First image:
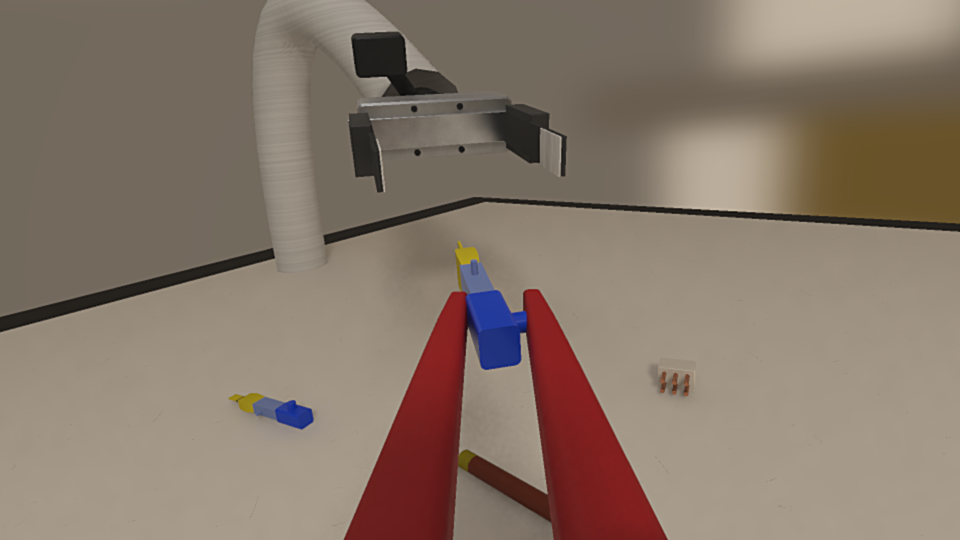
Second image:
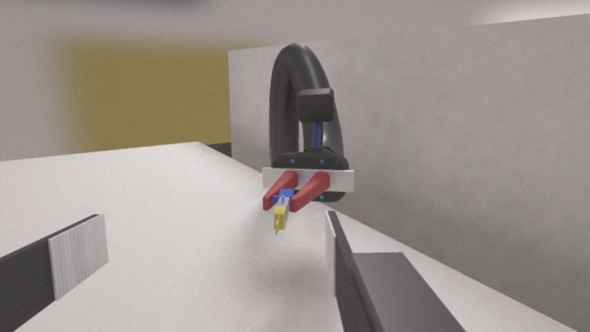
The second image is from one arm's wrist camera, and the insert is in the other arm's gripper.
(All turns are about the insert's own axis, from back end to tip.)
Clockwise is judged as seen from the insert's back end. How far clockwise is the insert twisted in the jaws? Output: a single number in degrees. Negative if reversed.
-2
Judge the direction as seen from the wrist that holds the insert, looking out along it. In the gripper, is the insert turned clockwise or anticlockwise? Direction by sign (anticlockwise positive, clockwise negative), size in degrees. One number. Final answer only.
2
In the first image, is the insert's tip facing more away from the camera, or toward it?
Away
